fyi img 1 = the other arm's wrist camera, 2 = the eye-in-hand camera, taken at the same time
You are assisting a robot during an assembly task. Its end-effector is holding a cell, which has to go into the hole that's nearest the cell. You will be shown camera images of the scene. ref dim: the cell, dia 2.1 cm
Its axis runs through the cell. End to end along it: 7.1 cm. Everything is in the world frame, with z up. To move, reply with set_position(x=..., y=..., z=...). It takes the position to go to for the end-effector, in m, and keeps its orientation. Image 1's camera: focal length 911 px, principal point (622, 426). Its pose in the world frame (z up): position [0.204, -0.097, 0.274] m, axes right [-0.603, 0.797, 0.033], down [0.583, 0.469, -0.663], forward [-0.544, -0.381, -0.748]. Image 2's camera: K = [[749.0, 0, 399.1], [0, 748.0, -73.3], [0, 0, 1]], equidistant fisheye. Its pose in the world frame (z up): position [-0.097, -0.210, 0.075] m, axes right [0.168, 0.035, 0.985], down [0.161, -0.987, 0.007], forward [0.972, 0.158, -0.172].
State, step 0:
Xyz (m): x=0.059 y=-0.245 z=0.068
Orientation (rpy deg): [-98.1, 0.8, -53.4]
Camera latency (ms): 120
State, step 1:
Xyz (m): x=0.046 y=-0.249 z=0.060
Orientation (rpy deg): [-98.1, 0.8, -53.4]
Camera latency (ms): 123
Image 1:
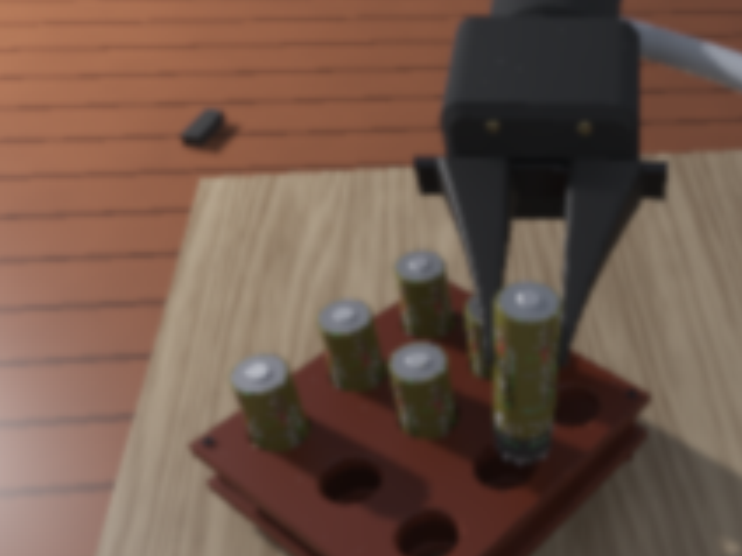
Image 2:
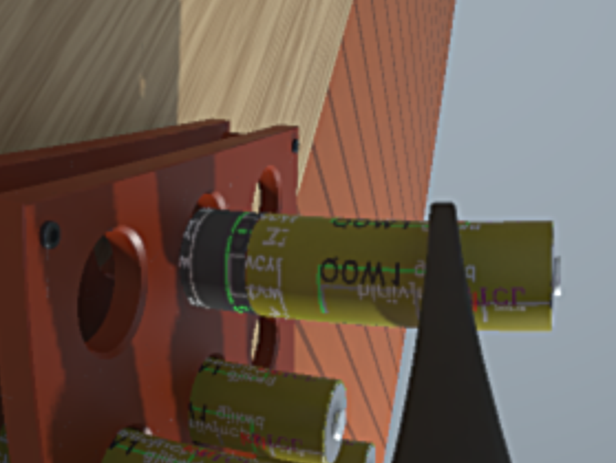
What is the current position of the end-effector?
x=0.046 y=-0.249 z=0.060
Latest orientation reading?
[-98.1, 0.8, -53.4]
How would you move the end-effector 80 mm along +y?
set_position(x=0.046, y=-0.169, z=0.060)
